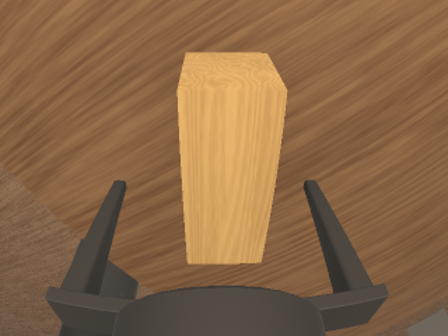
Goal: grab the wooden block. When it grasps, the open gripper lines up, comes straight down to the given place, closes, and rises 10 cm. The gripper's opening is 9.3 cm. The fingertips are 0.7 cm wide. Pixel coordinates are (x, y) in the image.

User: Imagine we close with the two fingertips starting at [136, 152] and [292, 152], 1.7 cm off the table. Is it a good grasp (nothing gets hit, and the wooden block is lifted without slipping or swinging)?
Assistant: Yes
